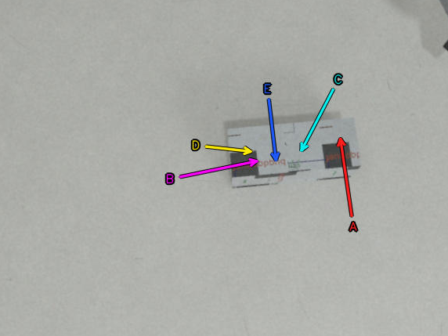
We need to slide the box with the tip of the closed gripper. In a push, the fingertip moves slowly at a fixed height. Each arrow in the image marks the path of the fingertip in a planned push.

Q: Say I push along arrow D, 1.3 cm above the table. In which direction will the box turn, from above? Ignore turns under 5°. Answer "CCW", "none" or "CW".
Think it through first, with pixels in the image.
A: The push goes from (206, 146) to (250, 151).
In the image, it goes mostly right.
The center of mass is at (291, 154).
The push's line passes through the center of mass.
Pushing right, through the center of mass, slides it with almost no turn.
Answer: none
